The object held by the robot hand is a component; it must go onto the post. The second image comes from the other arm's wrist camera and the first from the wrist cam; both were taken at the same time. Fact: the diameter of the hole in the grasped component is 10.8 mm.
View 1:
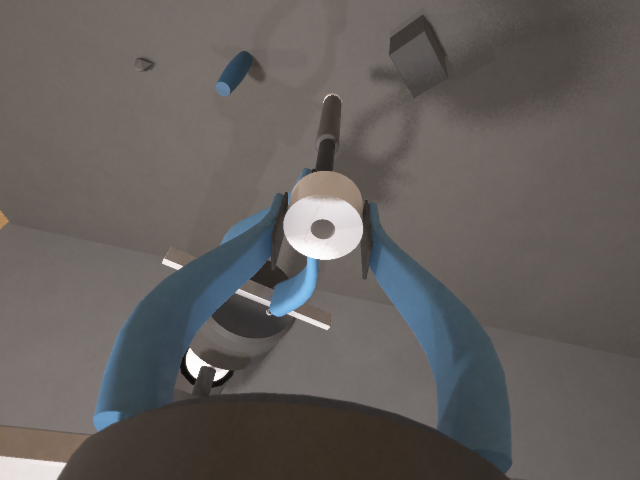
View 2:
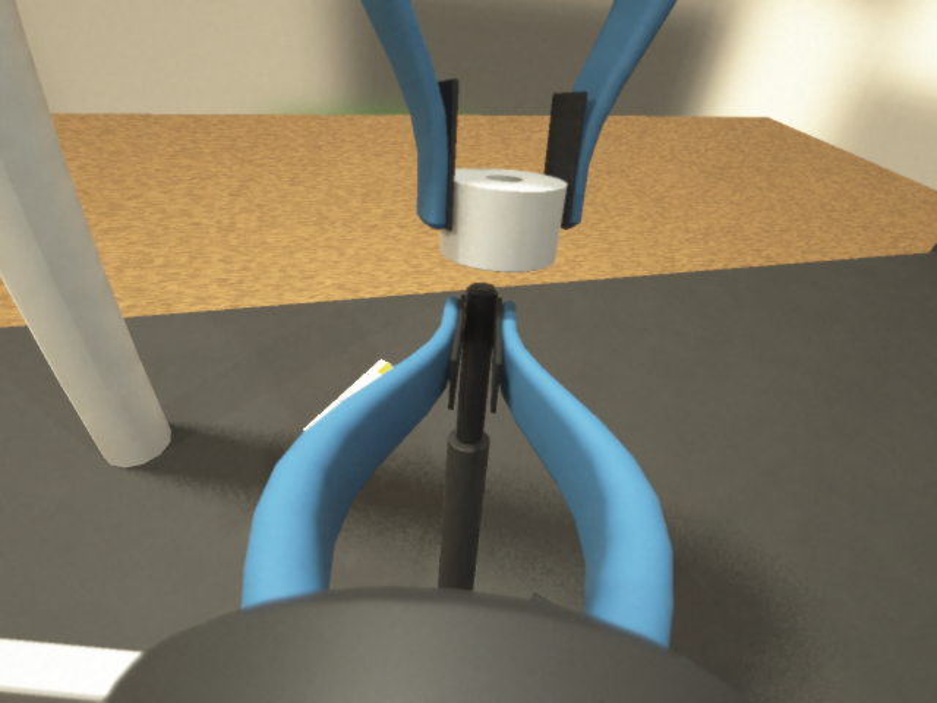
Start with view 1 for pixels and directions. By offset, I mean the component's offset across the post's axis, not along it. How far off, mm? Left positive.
-3.0 mm
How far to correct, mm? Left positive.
3.0 mm
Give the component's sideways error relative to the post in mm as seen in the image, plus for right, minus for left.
+3.0 mm
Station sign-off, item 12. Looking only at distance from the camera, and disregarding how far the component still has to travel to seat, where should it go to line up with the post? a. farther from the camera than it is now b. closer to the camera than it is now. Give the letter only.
b
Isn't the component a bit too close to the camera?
No
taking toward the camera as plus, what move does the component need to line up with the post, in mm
+2.0 mm
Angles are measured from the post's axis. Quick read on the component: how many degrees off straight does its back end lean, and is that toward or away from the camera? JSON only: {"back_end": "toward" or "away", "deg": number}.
{"back_end": "away", "deg": 2}
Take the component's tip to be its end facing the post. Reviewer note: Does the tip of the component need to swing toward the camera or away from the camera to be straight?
The tip needs to swing 2° away from the camera.
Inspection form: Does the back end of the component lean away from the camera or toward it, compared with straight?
The back end leans 2° away from the camera.
